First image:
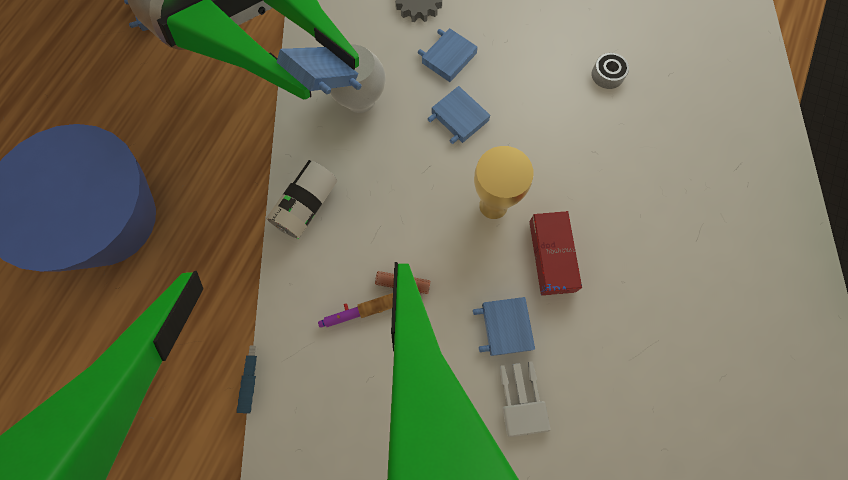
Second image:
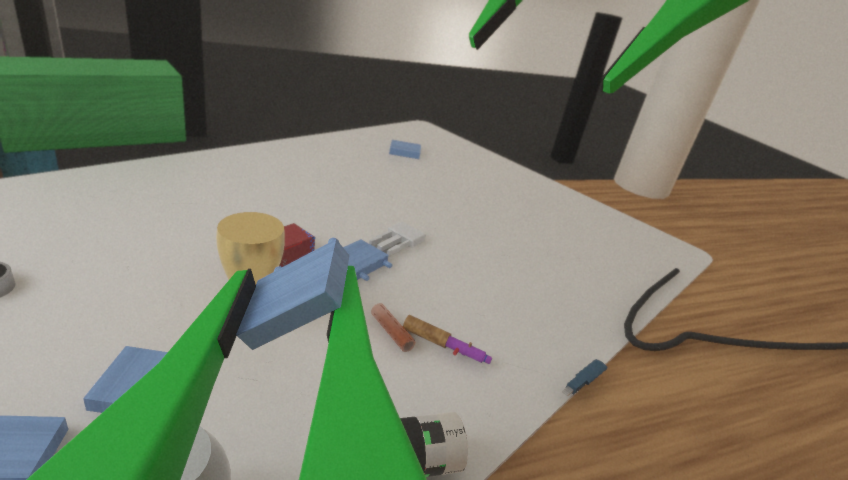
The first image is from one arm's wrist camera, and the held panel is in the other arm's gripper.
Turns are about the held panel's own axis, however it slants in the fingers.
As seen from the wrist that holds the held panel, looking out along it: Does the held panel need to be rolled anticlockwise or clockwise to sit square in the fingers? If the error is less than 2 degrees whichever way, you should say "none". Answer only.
Clockwise
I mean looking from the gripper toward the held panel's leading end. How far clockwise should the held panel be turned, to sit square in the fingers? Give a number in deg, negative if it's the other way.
28
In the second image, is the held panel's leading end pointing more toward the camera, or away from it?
Away
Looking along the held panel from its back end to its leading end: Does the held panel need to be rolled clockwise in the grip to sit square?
Yes
